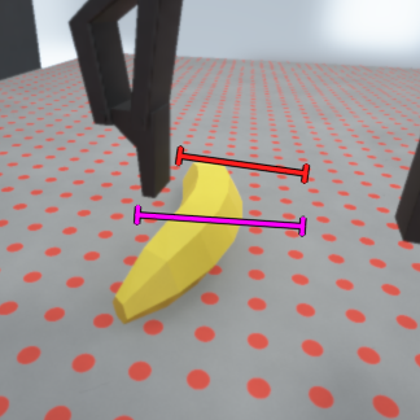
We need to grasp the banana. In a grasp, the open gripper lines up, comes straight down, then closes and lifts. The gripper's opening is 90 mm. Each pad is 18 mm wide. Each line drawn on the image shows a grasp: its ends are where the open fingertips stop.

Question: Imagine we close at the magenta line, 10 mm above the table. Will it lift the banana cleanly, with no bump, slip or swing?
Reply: Yes.
